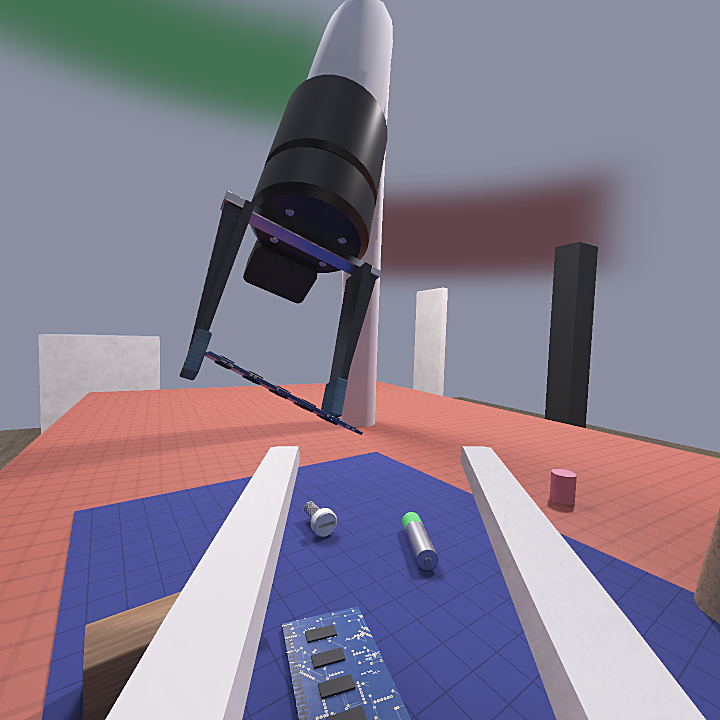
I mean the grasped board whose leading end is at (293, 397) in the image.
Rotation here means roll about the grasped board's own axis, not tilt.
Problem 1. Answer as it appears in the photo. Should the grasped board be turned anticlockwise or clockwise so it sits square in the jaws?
anticlockwise
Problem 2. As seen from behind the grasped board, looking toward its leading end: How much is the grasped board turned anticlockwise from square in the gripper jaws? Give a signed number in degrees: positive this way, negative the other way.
10
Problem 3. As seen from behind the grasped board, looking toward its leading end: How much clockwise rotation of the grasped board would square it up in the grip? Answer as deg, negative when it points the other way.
10
